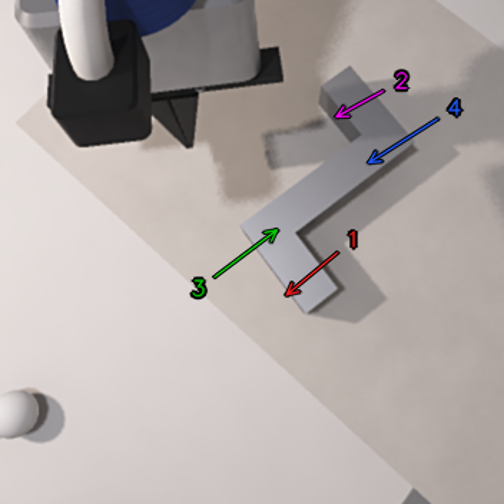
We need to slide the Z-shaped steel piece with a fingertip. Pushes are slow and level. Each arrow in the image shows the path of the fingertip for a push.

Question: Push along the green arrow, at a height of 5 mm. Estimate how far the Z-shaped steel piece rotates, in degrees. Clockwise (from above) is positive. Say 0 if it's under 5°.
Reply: 0
